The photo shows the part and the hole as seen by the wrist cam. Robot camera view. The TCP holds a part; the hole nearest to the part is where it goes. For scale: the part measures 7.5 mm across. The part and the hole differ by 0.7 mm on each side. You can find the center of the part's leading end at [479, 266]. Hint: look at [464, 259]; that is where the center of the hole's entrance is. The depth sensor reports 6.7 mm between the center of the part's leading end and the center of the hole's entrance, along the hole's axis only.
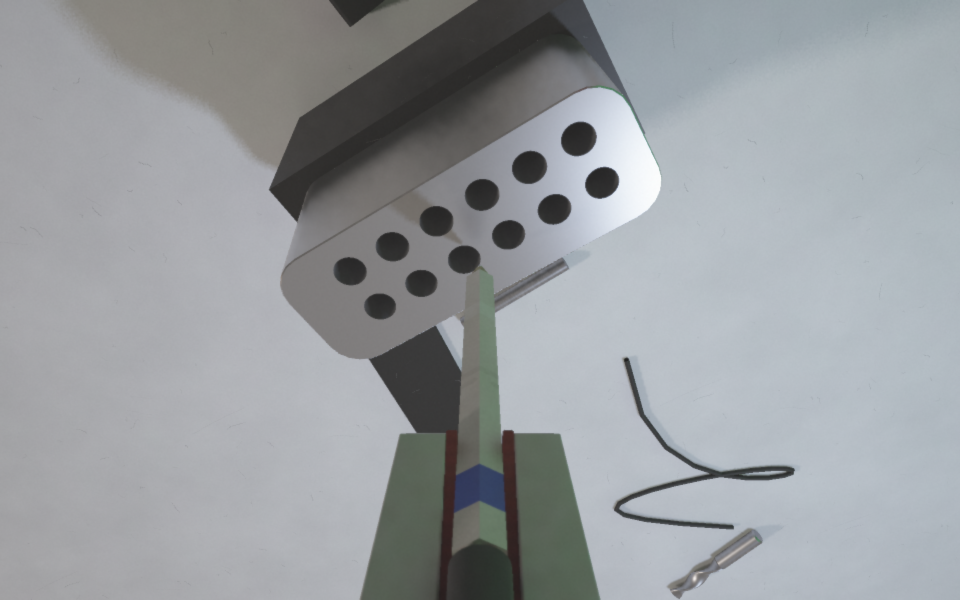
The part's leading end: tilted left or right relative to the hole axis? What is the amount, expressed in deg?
3° right
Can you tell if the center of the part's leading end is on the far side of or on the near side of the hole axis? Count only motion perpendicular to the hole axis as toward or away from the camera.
Near side
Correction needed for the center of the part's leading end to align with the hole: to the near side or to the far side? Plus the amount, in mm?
1.5 mm to the far side
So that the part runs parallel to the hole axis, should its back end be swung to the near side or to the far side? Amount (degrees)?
12° to the far side
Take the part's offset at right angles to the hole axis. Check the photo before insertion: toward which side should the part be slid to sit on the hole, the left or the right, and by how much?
The left, 3.9 mm
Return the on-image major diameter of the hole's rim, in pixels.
33
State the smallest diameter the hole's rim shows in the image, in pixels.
28
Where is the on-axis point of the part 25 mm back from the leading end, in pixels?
[479, 303]
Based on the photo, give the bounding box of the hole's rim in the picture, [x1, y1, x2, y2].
[447, 245, 480, 273]
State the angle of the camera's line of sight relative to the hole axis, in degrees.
31
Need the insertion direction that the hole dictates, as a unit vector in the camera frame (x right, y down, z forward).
[-0.08, -0.56, 0.82]
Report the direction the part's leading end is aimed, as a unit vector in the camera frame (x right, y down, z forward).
[0.00, -0.38, 0.92]
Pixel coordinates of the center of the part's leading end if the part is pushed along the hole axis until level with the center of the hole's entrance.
[478, 253]
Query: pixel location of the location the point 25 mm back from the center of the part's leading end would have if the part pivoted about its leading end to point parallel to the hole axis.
[488, 322]
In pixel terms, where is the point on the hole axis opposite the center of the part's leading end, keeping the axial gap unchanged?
[465, 272]
